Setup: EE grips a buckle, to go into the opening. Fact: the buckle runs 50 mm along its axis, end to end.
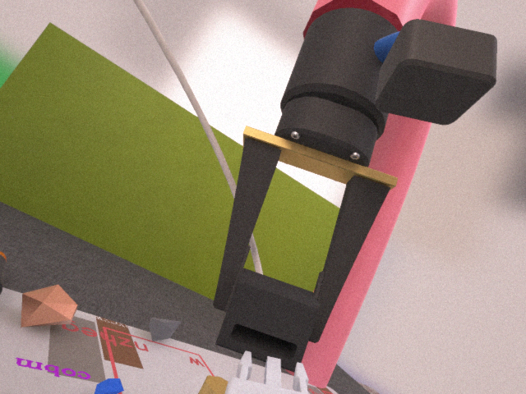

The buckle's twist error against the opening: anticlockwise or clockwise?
The twist error is anticlockwise.
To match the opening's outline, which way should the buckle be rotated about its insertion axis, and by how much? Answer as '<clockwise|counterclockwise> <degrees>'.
clockwise 7
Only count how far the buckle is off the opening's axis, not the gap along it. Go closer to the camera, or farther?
Closer.
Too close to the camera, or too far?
Too far.
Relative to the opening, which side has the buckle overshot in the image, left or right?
Right
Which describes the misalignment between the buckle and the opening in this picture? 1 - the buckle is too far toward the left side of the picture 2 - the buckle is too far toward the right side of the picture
2
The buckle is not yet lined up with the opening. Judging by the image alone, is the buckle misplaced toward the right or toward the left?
Toward the right
